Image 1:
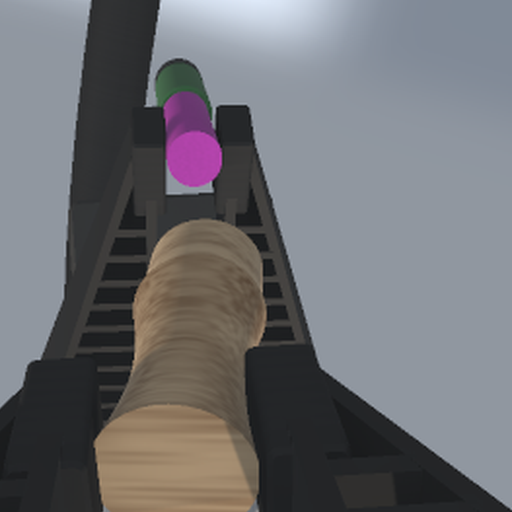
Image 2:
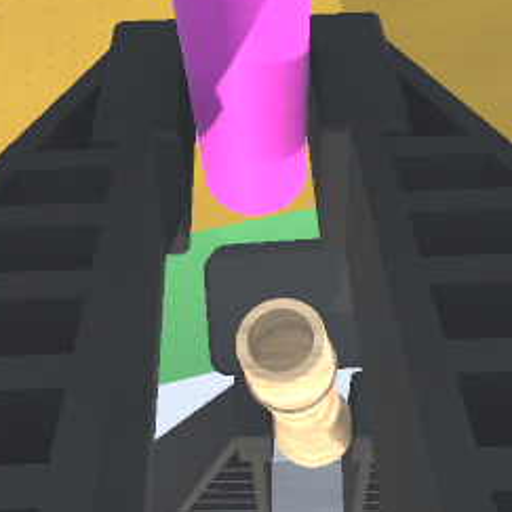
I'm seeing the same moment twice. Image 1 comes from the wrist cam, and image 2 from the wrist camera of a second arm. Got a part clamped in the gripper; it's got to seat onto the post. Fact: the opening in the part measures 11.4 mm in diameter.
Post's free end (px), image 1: (194, 159)
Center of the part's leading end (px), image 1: (206, 270)
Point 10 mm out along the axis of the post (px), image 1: (197, 171)
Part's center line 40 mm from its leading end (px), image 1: (177, 453)
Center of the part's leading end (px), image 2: (280, 339)
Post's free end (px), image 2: (255, 168)
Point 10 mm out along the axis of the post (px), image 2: (258, 205)
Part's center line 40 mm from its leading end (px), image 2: (311, 419)
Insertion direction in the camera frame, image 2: [-0.04, -0.51, -0.86]
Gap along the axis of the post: 65.9 mm
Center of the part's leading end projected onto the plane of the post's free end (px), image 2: (271, 163)
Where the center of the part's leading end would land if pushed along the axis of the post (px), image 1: (186, 157)
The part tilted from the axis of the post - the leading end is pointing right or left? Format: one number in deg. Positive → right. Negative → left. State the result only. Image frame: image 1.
7.6
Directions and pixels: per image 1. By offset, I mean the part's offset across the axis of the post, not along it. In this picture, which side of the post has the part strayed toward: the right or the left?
It has strayed toward the left.
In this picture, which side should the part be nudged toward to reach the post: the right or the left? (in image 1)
It should be nudged toward the right.
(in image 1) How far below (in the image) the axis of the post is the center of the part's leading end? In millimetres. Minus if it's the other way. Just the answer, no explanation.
-0.5
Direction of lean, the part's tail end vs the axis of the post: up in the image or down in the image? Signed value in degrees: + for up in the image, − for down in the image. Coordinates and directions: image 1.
-6.8
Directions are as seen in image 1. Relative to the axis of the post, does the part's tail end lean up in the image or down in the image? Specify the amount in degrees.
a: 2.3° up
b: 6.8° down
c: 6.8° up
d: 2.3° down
b
